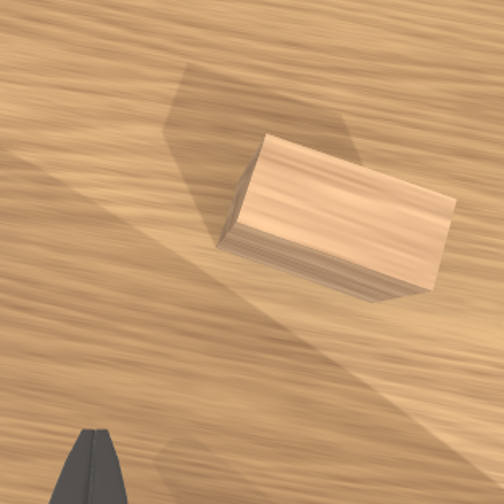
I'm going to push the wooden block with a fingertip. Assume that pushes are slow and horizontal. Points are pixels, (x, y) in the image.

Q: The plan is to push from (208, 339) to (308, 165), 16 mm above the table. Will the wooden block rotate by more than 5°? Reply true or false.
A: true
